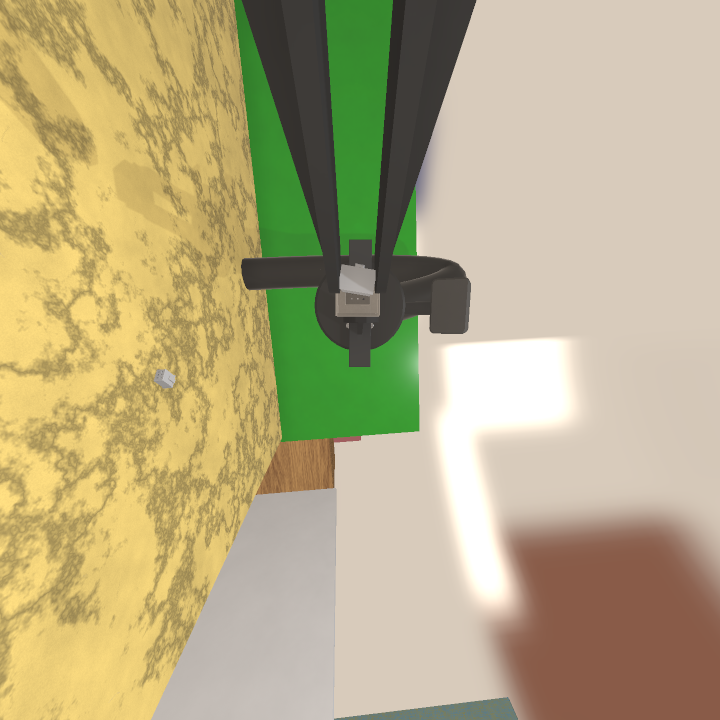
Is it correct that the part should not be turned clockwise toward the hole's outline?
Yes
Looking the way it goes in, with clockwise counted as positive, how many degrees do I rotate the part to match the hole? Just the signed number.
-9
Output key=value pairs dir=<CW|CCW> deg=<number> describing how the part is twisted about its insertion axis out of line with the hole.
dir=CW deg=9
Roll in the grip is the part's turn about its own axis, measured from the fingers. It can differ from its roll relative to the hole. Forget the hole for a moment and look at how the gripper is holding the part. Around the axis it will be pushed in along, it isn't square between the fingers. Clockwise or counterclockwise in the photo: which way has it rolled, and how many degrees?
clockwise, 9 degrees
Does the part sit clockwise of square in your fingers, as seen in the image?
Yes
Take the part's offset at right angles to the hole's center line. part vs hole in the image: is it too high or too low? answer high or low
high
